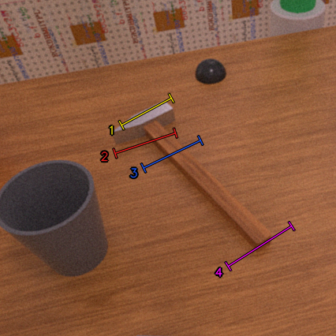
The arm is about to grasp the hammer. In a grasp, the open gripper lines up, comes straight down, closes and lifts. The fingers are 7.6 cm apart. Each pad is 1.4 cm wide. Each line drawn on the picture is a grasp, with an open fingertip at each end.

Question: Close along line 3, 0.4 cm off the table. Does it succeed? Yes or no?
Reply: Yes
